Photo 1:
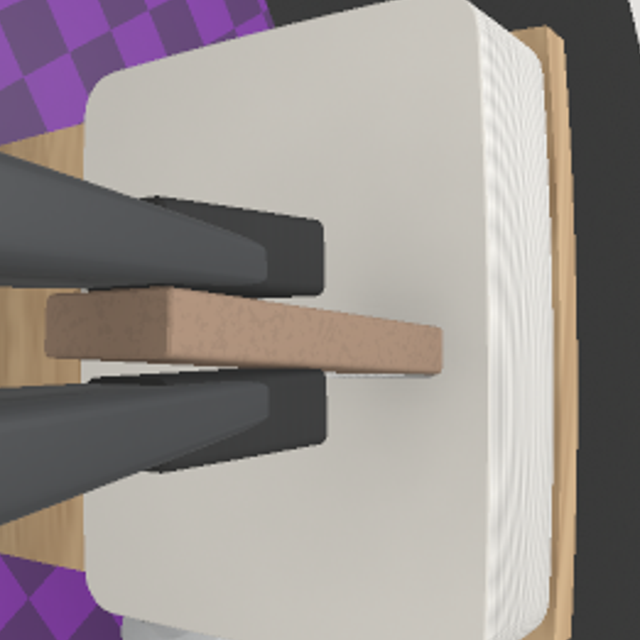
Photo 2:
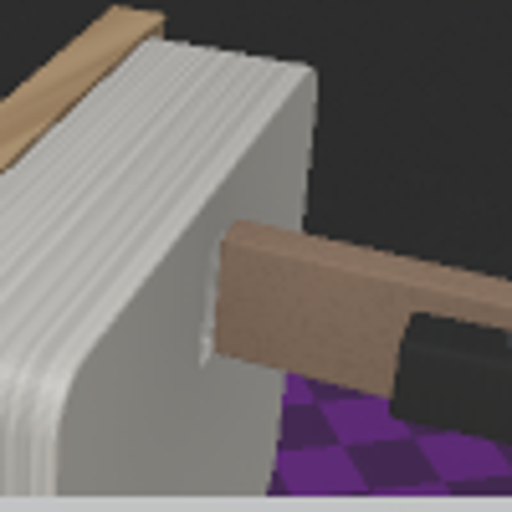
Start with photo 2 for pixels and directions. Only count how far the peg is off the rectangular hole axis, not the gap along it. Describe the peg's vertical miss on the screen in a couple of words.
Too far up

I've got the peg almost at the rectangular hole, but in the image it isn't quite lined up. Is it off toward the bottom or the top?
top

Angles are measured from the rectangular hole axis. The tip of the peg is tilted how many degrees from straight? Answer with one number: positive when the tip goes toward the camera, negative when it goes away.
-1.8°

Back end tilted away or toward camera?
toward

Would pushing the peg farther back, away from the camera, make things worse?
No

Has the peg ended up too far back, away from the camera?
No

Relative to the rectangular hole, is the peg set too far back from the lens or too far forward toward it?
Too far forward toward the lens, 1.3 mm.
